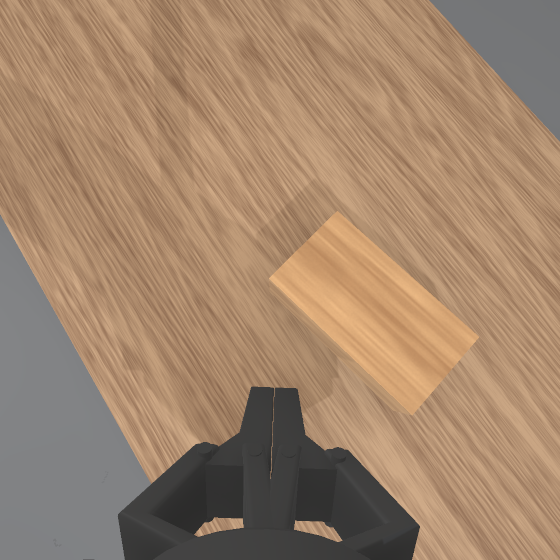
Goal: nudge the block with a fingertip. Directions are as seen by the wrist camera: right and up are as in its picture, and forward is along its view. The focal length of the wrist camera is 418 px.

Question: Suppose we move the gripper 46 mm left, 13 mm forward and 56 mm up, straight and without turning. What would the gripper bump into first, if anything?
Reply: Nothing
